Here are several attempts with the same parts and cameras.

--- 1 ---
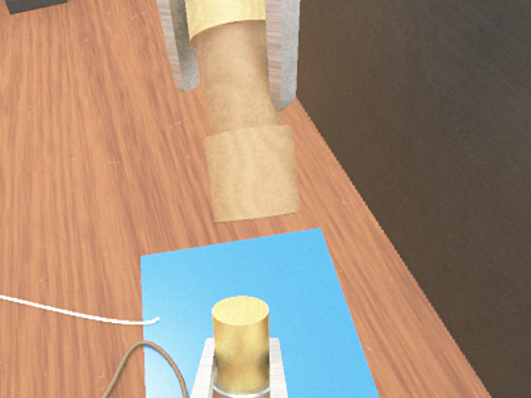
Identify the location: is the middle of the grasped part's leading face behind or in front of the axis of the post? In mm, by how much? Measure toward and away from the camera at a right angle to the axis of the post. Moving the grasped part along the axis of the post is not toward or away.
4 mm in front
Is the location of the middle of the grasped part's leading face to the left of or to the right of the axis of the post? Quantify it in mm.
6 mm right
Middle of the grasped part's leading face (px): (257, 217)
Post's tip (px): (240, 310)
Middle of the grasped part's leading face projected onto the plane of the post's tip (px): (259, 316)

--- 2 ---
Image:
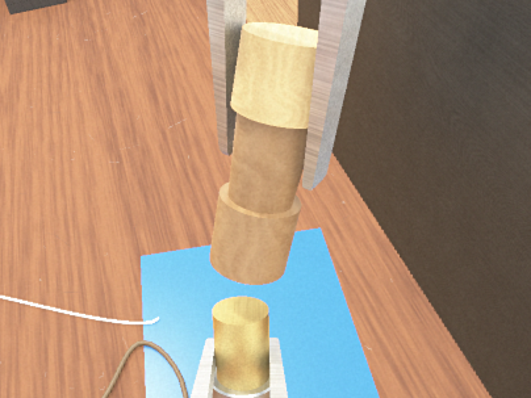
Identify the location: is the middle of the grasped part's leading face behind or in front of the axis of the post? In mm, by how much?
7 mm behind
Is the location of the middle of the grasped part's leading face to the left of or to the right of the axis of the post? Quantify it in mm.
3 mm right
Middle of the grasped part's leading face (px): (247, 262)
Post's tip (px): (240, 310)
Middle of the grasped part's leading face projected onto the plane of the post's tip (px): (248, 299)

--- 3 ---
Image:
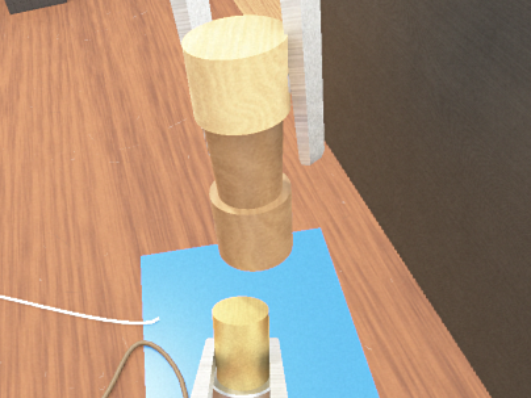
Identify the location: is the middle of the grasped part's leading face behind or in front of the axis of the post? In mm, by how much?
14 mm behind
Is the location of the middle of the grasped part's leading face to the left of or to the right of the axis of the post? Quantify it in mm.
6 mm right
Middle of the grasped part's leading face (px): (255, 245)
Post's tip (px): (240, 310)
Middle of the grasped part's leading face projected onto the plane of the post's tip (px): (256, 288)

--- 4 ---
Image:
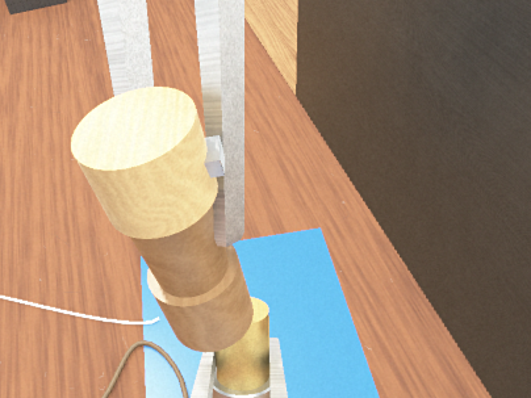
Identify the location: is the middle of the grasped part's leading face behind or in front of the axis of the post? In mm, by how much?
12 mm in front
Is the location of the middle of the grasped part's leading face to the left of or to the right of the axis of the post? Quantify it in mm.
9 mm left
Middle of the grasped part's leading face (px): (212, 316)
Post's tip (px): (240, 310)
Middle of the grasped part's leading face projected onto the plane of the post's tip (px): (213, 332)

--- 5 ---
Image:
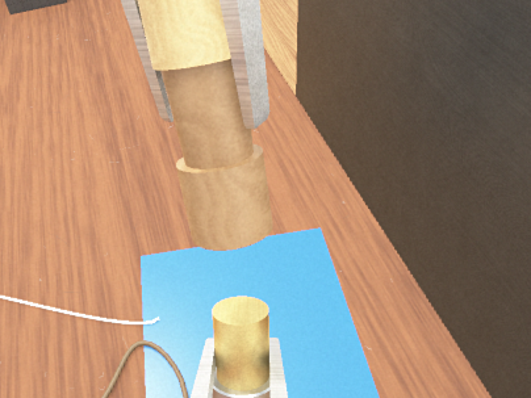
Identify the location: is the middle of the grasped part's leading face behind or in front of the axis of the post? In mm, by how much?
1 mm behind
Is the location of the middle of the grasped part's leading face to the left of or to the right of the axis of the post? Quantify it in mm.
1 mm left
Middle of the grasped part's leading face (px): (232, 231)
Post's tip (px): (240, 310)
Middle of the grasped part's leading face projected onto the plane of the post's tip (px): (235, 308)

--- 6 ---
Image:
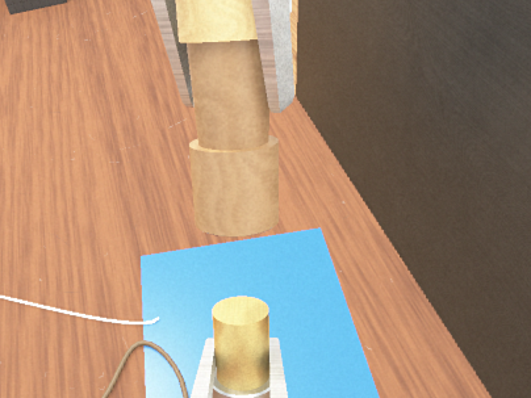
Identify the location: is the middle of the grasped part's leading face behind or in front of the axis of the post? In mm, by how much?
0 mm
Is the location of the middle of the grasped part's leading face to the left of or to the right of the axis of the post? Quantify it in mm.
0 mm
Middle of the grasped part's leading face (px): (236, 221)
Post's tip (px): (240, 310)
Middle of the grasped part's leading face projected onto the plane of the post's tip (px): (240, 310)

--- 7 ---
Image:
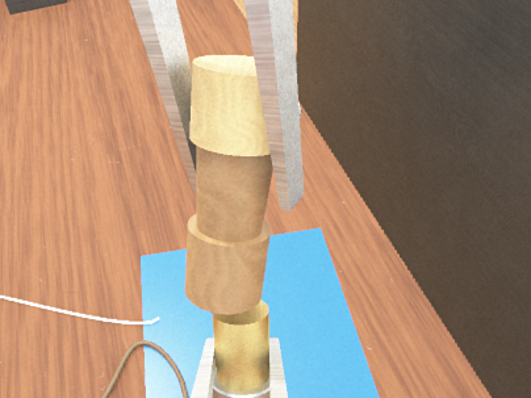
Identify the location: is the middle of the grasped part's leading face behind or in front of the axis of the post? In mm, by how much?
1 mm behind
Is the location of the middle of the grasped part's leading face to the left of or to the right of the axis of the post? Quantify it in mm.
5 mm left
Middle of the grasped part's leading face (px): (223, 291)
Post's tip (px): (240, 310)
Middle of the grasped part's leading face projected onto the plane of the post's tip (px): (224, 308)

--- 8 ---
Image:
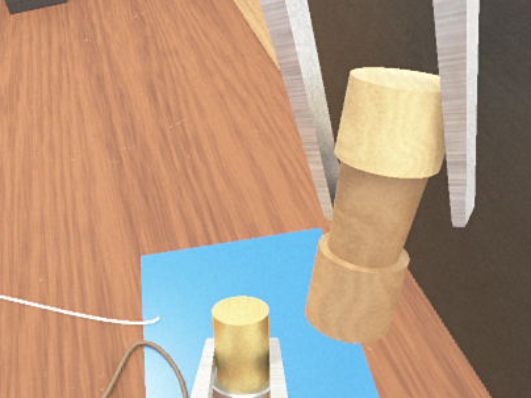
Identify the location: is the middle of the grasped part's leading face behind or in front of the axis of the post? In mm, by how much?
7 mm in front
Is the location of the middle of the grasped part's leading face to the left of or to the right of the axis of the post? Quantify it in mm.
32 mm right
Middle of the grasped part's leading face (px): (346, 317)
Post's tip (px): (240, 310)
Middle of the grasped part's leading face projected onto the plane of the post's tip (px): (345, 323)
